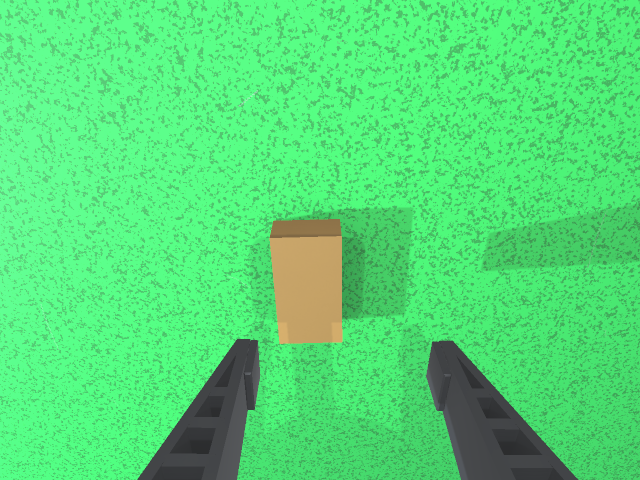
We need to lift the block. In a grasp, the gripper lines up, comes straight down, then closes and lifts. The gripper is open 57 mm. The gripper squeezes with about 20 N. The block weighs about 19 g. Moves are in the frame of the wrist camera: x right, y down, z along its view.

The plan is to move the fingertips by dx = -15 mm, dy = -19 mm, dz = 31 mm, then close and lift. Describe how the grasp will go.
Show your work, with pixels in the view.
Open fingertips: (234, 290) and (373, 291)
Their height above the table: 11 mm
Way in: clear.
The fingers overlap it by 4 mm from their tips.
Width at the pads: 27 mm
Once gripped, the pads press on it head-on.
Weight: about 19 g
Center of mass: (308, 283), 1 mm horizontally from the middle of where it's gripped
The pads can hold that.
Answer: It's held firmly, and lifts cleanly.
